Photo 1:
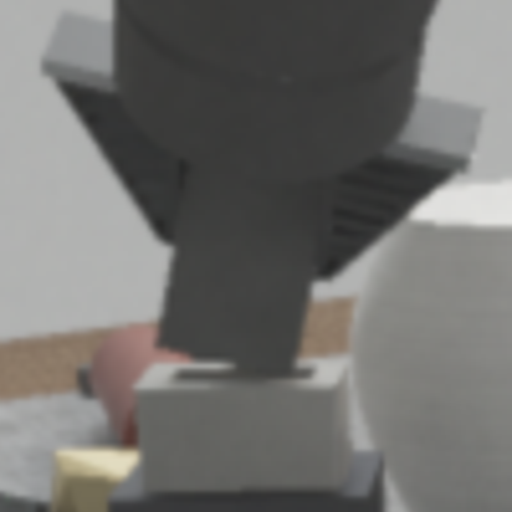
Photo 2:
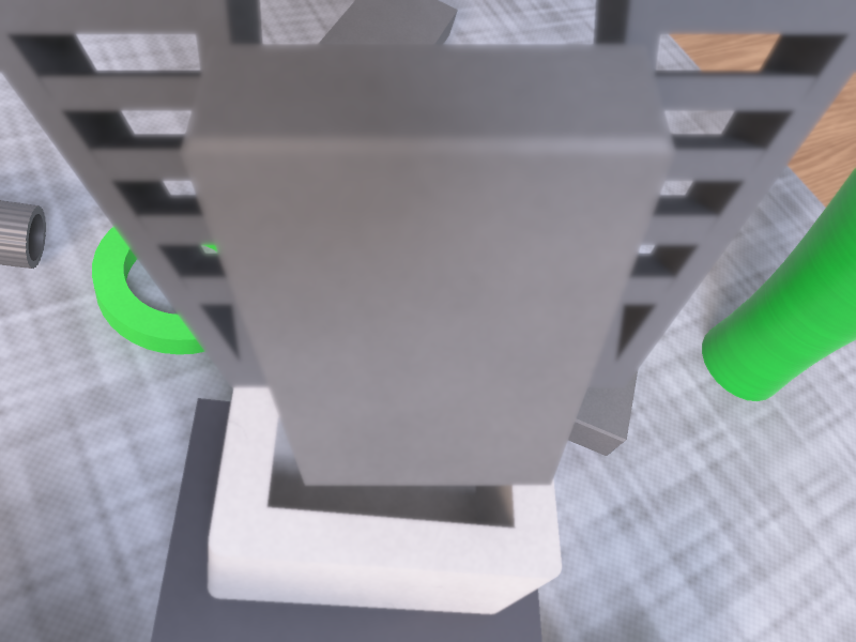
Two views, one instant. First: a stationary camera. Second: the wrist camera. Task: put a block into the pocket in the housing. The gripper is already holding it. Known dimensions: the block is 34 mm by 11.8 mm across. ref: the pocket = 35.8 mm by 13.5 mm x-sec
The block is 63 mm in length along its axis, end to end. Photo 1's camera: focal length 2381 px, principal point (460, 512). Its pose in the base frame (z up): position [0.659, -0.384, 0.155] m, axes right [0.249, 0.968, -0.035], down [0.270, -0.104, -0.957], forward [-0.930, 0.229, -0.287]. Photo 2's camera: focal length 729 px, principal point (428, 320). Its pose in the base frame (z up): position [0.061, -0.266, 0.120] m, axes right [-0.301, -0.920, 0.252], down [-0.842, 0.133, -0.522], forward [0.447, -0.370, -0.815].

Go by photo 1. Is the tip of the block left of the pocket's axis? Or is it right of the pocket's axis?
left
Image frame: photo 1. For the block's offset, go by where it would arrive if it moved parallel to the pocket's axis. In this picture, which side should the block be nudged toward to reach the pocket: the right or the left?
It should be nudged toward the right.
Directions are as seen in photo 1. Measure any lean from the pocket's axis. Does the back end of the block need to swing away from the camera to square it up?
Yes
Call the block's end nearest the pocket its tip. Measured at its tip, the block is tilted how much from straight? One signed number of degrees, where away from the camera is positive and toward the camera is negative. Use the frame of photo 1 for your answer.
+4°
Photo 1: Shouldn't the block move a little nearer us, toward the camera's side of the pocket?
No
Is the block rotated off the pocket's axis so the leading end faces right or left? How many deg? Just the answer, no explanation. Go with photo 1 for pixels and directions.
14 degrees left
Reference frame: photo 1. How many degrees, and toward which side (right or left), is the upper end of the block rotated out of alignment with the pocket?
14° to the right
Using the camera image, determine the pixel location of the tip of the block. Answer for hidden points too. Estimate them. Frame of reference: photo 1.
(225, 359)
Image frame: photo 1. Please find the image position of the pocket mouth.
(242, 374)
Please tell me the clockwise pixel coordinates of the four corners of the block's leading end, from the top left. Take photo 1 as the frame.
(164, 338), (293, 368), (287, 379), (156, 349)
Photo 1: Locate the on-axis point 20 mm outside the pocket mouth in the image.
(237, 294)
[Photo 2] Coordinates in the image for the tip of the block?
(427, 448)
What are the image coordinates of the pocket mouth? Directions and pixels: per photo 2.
(396, 472)
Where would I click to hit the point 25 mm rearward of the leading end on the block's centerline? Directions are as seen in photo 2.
(427, 357)
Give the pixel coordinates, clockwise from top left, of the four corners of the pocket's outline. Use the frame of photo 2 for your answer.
(278, 416), (509, 442), (515, 528), (266, 507)
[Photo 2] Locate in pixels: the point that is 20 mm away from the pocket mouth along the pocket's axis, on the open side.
(431, 415)
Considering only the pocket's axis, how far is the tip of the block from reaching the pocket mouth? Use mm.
4.4 mm
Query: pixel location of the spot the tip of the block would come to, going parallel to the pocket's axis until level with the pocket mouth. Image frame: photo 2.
(420, 459)
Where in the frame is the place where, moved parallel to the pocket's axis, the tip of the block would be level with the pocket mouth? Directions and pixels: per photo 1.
(226, 376)
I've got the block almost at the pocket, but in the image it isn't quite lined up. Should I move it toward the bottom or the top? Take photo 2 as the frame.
bottom
